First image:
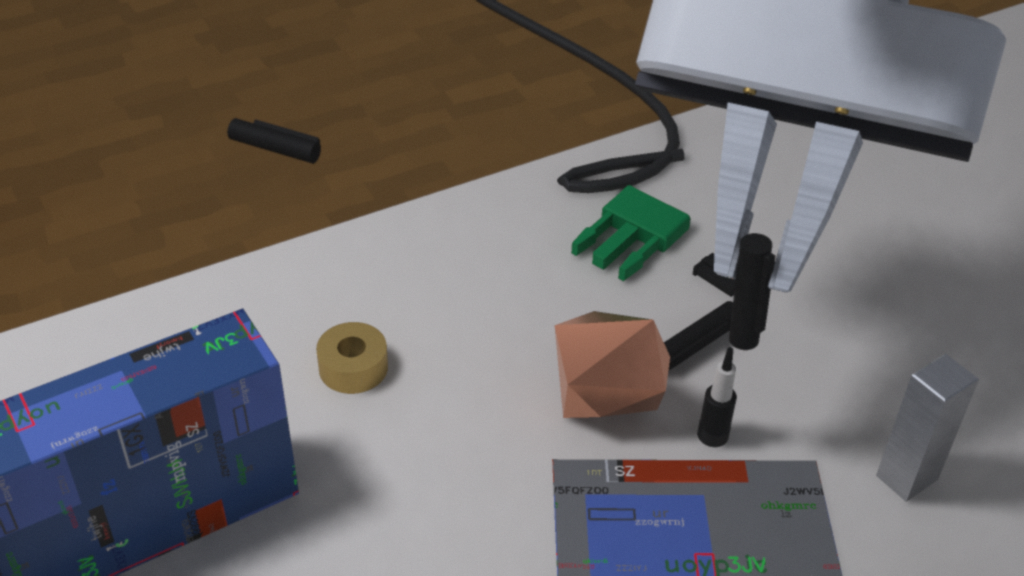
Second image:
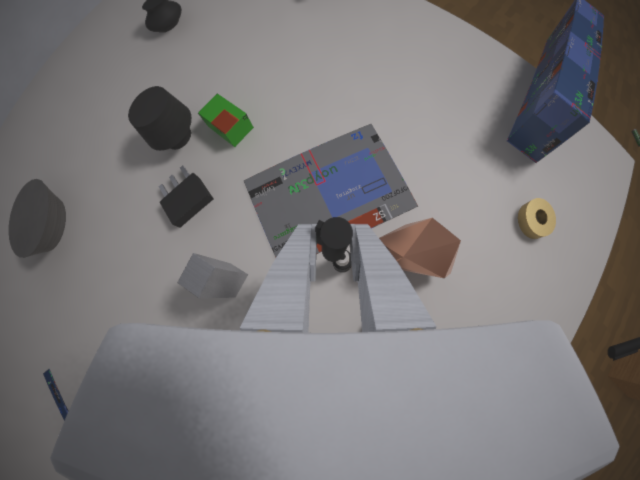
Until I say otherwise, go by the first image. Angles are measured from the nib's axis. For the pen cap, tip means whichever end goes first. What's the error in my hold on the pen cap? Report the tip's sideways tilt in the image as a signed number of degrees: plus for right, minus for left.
3°
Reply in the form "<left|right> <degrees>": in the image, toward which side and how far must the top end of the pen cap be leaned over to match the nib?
right 3
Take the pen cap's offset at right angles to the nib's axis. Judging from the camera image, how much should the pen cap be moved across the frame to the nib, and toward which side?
4.5 mm toward the left
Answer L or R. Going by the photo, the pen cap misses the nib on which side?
R
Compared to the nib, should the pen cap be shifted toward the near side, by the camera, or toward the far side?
Toward the far side, 1.6 mm.
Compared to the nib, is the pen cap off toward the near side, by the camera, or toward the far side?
Toward the near side, 1.6 mm.
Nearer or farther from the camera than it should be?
nearer
